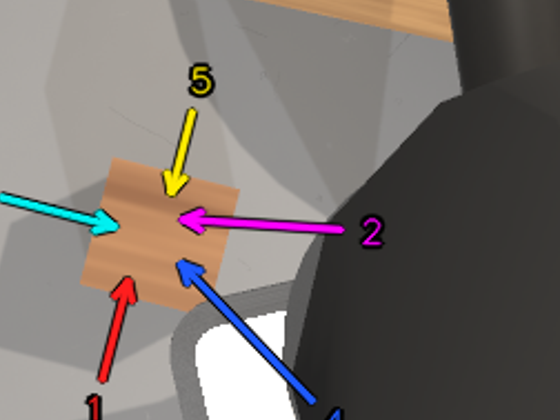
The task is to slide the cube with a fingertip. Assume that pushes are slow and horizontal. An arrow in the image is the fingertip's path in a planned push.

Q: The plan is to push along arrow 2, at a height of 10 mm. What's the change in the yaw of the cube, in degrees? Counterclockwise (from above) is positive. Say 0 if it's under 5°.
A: 34
